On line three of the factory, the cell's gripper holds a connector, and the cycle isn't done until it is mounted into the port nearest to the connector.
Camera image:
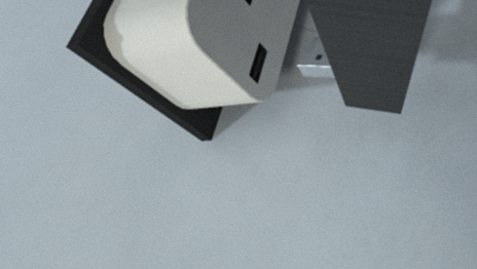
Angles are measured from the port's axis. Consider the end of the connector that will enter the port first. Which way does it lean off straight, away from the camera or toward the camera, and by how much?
Away from the camera, 6°
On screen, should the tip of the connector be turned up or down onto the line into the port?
down
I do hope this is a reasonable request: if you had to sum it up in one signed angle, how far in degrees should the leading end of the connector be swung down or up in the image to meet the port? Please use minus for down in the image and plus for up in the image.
-7°
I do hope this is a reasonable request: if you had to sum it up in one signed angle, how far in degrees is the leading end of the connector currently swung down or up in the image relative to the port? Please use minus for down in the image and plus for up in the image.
+7°
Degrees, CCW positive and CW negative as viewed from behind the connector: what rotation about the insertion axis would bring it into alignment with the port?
11°
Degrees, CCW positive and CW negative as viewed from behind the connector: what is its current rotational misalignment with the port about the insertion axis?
-11°
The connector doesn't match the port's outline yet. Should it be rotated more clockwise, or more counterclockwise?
It should be rotated more counterclockwise.
